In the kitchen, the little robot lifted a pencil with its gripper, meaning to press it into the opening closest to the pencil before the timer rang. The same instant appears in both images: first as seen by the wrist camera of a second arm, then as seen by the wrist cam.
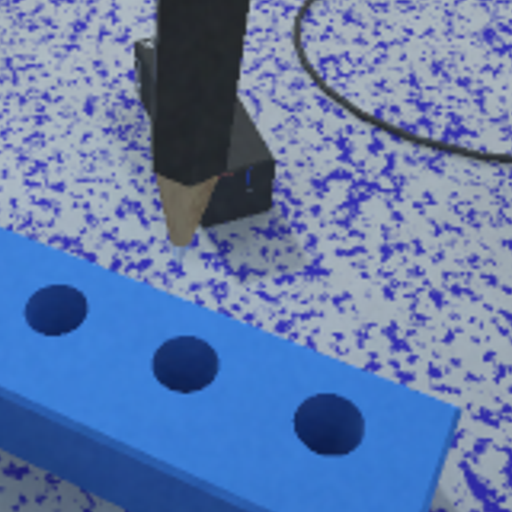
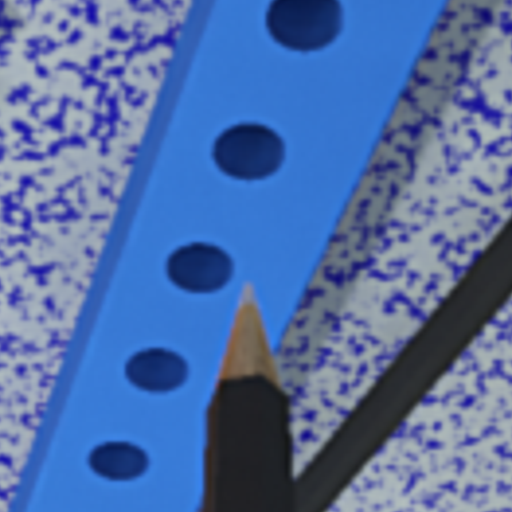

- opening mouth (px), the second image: (249, 152)
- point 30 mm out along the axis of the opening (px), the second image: (247, 294)
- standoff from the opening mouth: 28 mm
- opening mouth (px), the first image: (185, 363)
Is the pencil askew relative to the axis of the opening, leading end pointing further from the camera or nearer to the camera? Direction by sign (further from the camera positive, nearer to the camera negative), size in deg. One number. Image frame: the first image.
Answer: 0.9
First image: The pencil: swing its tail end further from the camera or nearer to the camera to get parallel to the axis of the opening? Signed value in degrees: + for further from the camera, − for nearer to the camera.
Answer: 0.9
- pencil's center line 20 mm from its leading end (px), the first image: (187, 163)
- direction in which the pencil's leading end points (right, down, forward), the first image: [-0.04, 0.59, 0.81]
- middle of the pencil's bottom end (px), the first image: (178, 261)
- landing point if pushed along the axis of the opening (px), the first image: (180, 363)
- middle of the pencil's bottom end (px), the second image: (248, 285)
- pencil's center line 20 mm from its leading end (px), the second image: (248, 395)
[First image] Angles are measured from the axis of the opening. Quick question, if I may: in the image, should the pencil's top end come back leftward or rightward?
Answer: It should come back 3.8° leftward.
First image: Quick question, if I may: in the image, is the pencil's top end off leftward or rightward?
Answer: It is off 3.8° rightward.
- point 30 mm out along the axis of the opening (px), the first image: (184, 251)
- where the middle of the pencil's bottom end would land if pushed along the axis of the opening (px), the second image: (249, 156)
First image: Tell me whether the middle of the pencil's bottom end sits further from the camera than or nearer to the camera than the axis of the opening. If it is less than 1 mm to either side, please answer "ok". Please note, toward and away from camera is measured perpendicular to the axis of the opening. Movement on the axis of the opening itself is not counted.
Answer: ok
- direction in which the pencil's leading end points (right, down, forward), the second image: [-0.02, -0.48, 0.88]
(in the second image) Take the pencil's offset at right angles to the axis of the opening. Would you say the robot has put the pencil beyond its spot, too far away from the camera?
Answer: Yes
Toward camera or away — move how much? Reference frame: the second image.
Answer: 1 mm toward the camera.
